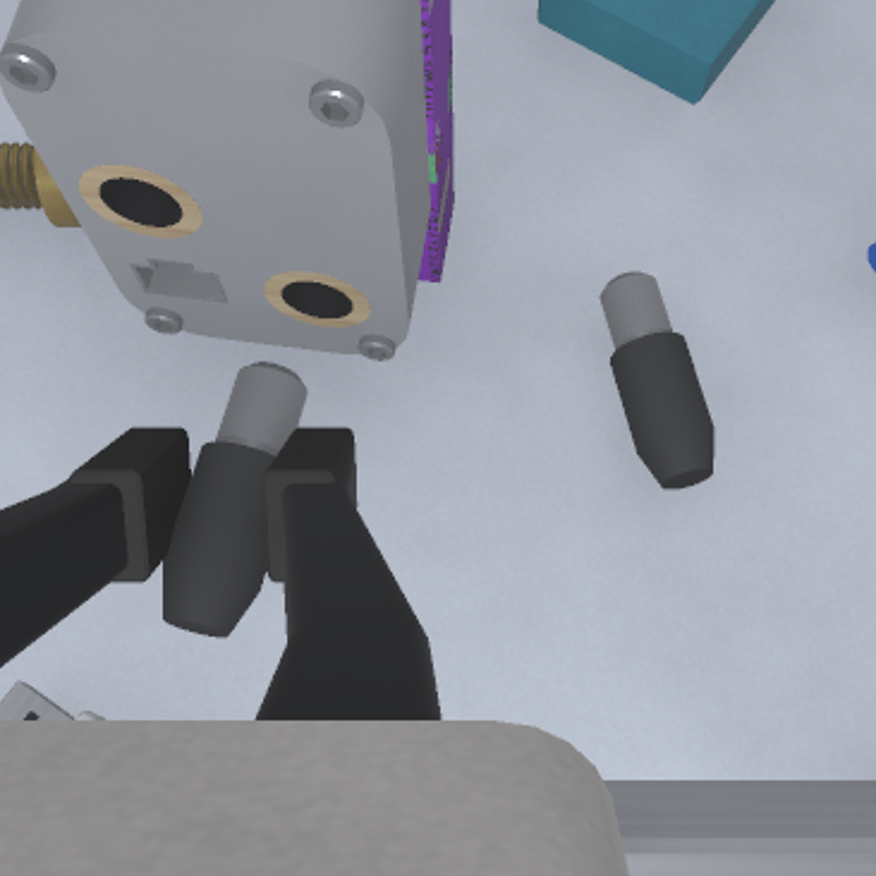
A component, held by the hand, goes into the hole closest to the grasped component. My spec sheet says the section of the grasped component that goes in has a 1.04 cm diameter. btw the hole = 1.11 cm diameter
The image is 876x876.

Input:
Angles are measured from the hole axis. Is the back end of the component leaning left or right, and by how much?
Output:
Left, 4.3°
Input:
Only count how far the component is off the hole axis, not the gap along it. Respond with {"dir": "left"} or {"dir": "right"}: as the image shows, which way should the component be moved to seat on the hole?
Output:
{"dir": "right"}
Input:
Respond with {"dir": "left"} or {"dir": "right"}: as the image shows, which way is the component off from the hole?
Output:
{"dir": "left"}
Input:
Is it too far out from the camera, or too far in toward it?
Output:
Too far in toward the camera, 2.0 mm.
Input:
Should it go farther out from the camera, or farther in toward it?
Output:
Farther out from the camera, 2.0 mm.
